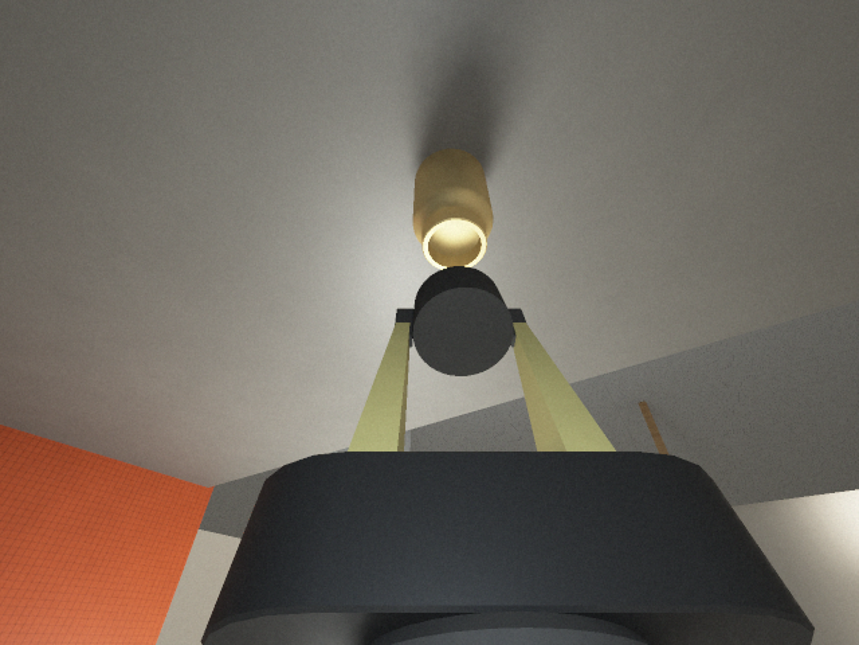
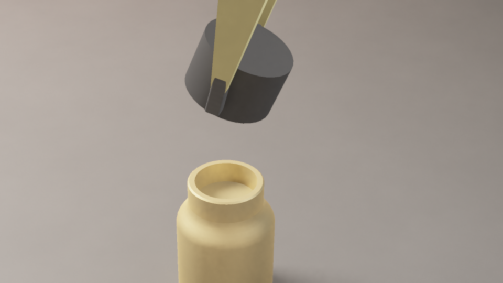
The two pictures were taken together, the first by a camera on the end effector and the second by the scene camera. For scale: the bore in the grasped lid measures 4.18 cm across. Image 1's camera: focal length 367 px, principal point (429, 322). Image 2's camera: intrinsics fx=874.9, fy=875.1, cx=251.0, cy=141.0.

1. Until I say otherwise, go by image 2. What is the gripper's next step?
Tilt the grasped lid's back end 21° left and 7° farther from the camera, pivoting on its leading end. Shift the grasped lid 0.8 mm left and 0.7 mm closer to the camera. Then push it straight on.
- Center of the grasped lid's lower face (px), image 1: (457, 307)
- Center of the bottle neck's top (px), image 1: (454, 247)
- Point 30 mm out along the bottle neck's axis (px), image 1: (457, 279)
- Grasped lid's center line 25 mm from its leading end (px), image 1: (462, 329)
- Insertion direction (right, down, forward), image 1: [0.00, -0.75, 0.66]
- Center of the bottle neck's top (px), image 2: (226, 180)
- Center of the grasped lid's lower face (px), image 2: (227, 92)
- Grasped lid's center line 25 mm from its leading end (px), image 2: (246, 53)
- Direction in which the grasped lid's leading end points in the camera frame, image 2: [-0.37, 0.72, 0.59]
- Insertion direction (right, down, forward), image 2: [-0.02, 0.85, 0.53]
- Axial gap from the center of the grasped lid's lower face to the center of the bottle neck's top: 52.5 mm
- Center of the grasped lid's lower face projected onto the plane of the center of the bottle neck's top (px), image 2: (227, 179)
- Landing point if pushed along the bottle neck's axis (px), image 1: (453, 246)
